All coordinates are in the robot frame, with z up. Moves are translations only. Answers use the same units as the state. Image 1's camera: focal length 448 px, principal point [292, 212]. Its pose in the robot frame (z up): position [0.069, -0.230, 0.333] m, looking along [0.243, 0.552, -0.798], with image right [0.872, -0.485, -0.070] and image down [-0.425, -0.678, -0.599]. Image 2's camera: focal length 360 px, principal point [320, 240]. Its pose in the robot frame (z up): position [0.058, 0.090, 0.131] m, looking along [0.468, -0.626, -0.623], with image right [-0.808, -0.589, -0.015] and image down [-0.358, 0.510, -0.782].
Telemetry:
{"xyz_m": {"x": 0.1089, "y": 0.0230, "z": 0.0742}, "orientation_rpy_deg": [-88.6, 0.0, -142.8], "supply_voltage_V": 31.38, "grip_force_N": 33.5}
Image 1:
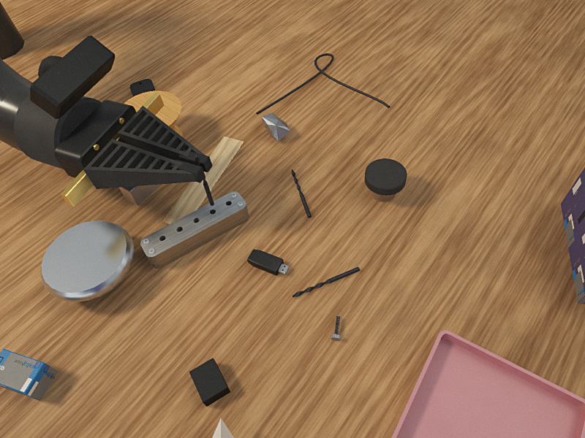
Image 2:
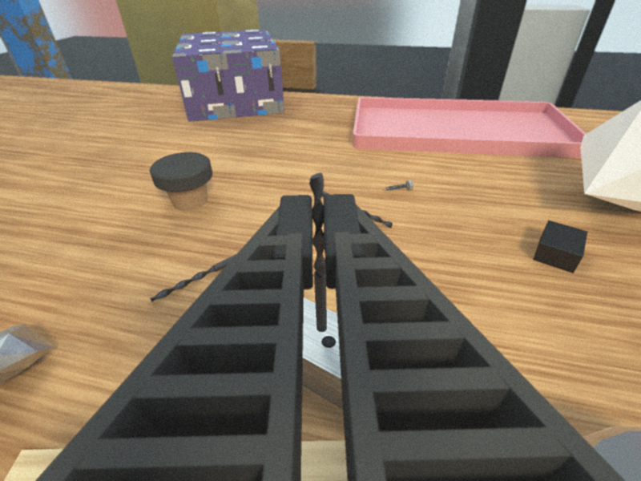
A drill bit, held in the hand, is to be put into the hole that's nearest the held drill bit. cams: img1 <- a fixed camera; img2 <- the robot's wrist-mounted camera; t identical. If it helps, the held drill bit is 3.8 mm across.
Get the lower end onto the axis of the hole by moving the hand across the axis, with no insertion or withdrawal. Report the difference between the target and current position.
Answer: {"x": -0.0020, "y": -0.0014, "z": 0.0000}
